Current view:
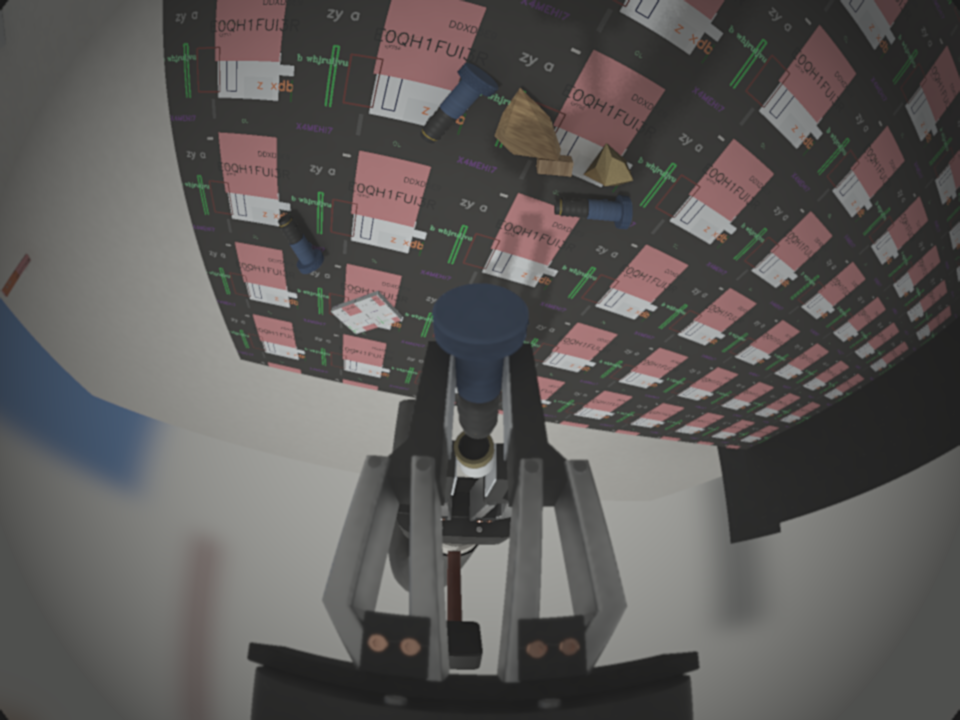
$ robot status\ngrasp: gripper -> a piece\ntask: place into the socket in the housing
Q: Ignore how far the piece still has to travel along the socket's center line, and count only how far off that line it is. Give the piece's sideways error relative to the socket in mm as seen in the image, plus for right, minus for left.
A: +4 mm
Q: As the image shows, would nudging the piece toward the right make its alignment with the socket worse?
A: Yes
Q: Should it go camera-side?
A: Yes.
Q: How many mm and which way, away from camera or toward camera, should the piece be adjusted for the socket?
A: 5 mm toward the camera.
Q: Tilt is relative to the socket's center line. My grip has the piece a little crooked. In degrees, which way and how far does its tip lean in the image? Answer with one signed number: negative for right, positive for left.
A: 5°
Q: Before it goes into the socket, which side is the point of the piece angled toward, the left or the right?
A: It's angled toward the left.
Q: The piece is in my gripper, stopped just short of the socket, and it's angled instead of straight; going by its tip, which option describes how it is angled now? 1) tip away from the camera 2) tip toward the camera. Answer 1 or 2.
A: 2
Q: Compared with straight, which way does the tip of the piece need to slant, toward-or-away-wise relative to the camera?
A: Away from the camera
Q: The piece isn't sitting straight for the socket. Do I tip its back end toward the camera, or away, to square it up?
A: Toward
